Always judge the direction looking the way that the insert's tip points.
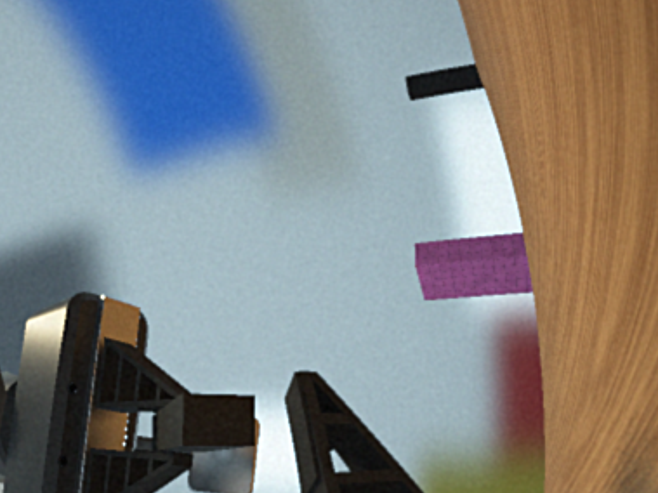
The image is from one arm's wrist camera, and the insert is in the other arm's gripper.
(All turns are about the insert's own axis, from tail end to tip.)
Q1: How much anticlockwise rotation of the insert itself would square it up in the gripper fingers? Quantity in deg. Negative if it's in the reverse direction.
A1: 6
